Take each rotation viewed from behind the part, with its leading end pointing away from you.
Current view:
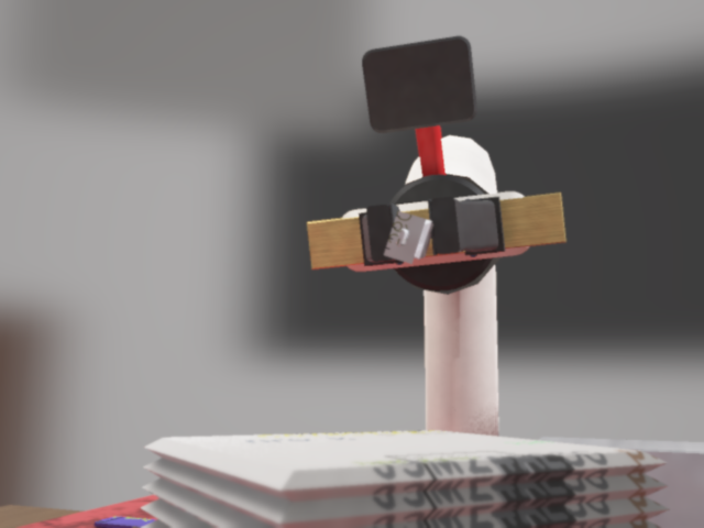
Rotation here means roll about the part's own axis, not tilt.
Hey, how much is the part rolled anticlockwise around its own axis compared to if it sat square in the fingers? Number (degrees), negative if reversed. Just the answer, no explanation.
24
